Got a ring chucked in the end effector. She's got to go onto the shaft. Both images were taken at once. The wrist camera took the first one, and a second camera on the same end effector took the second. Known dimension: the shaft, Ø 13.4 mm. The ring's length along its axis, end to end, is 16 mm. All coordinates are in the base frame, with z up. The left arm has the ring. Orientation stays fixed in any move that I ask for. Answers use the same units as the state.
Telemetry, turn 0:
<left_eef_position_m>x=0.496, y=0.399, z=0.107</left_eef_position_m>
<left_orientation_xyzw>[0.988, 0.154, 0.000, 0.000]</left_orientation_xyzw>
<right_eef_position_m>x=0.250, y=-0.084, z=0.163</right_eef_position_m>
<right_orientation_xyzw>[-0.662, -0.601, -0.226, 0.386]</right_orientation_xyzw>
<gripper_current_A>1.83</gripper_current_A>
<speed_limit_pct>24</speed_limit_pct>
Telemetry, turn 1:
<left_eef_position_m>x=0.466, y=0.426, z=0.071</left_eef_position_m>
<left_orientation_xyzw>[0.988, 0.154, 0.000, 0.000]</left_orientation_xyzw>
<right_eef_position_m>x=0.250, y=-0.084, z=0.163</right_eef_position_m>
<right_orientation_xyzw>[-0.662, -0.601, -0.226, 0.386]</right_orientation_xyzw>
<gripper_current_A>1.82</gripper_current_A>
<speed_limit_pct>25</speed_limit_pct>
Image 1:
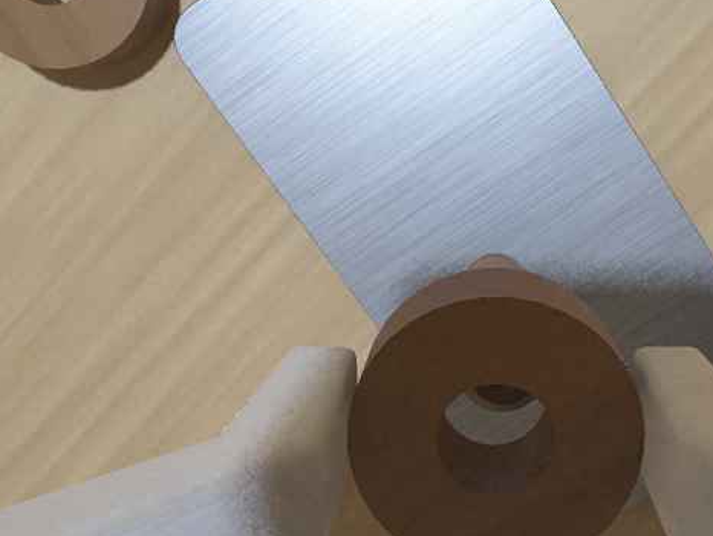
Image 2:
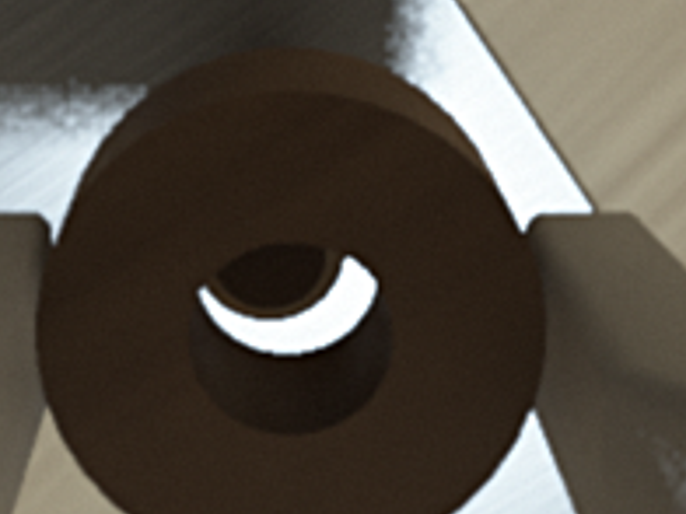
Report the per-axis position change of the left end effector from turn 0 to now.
x=-0.030, y=0.027, z=-0.036

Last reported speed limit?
25%

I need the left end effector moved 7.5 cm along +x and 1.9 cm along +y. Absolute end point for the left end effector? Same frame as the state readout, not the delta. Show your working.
Now at x=0.466, y=0.426, z=0.071
Move by x=0.075, y=0.019, z=0.000
x: 0.466 + 0.075 = 0.541
y: 0.426 + 0.019 = 0.445
z: 0.071 + 0.000 = 0.071
Answer: x=0.541, y=0.445, z=0.071
